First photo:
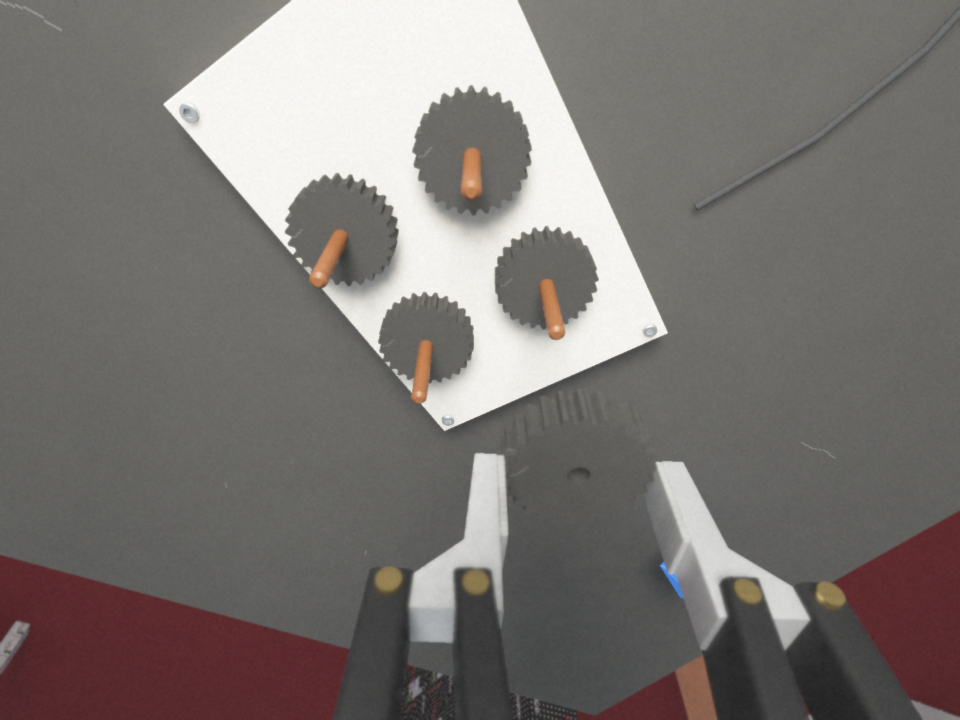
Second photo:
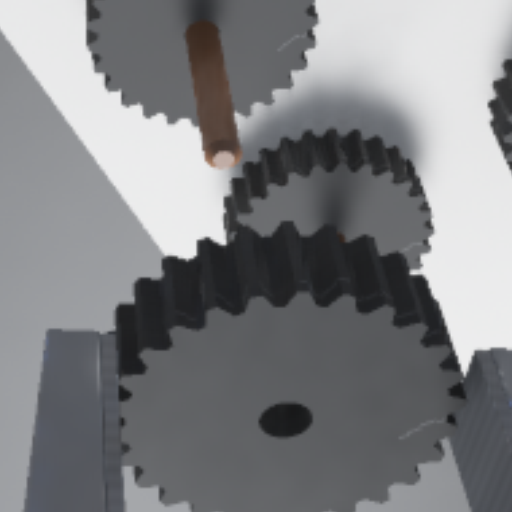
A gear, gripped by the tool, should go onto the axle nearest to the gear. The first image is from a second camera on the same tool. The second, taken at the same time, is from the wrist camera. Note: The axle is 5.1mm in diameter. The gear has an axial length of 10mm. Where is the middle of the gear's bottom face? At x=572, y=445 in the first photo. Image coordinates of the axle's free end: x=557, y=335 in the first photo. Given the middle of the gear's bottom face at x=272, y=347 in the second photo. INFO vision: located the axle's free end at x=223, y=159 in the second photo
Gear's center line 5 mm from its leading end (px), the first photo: x=575, y=460
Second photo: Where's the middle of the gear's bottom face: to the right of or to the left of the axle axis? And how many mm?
Right, 1.7 mm
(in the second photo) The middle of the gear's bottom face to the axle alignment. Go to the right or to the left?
Left
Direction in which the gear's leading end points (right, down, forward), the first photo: [0.00, -0.59, 0.81]
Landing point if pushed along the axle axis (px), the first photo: x=554, y=351
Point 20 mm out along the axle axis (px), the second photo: x=241, y=264
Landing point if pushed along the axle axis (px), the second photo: x=230, y=123
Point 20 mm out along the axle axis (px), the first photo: x=566, y=377
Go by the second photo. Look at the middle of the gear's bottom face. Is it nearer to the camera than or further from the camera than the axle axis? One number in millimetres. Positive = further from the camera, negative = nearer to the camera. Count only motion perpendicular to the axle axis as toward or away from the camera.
-5.7
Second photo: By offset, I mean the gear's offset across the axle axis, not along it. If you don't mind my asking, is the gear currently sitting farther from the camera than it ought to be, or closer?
closer
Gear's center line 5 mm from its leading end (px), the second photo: x=279, y=384
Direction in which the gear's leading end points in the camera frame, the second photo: [0.00, -0.59, 0.81]
